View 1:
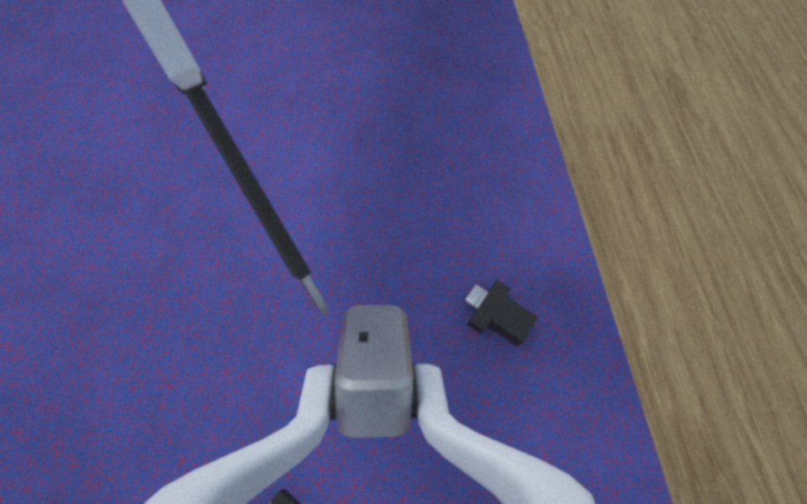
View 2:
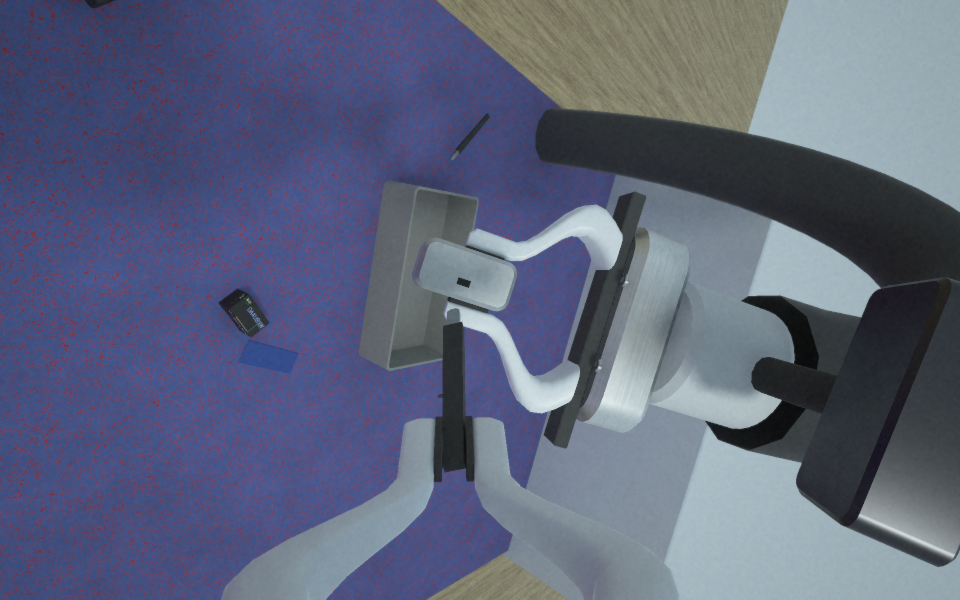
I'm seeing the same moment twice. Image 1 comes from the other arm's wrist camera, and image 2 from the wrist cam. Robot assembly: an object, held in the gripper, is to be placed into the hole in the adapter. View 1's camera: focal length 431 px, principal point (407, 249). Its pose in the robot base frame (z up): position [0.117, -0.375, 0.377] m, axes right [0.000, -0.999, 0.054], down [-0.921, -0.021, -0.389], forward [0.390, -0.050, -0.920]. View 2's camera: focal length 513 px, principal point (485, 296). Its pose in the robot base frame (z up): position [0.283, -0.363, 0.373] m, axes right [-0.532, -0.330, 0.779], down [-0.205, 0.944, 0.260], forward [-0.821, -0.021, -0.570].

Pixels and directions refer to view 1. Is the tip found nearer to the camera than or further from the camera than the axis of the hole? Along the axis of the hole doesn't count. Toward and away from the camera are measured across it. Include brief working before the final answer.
Tip at (324, 313), hole at (363, 336)
Gap along the axis ≈ 6.2 mm
Pushed straight in, it lands at (325, 333)
Its miss has a component of 5.1 px further from the camera
Scale that way ≈ 2.23 px/mm
Offset = 5.1 / 2.23 = 2.3 mm
Answer: Further
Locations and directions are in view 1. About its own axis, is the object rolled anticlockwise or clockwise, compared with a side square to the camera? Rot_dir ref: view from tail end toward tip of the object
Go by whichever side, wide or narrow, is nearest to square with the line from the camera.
Anticlockwise
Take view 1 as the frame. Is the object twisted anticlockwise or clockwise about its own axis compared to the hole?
Anticlockwise
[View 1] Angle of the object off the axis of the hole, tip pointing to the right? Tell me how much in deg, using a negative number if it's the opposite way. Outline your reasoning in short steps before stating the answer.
Tip at (324, 313)
50 mm back along its center line: (217, 130)
If it were straight, that would be at (315, 112)
The difference has a component of 101.9 px to the left
At about 4.91 px/mm, that's 101.9 / 4.91 = 20.8 mm
Its tail end leans asin(20.8 / 50) = 25° that way, so its tip points to the right
Answer: 25
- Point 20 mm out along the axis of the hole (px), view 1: (363, 268)
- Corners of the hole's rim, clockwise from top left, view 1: (359, 331), (368, 331), (368, 342), (358, 342)
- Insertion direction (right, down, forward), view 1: [-0.04, 0.91, 0.41]
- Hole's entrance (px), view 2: (463, 282)
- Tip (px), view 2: (453, 309)
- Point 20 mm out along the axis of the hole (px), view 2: (474, 284)
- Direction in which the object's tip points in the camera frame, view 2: [-0.06, -0.44, 0.90]
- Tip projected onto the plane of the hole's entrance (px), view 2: (451, 308)
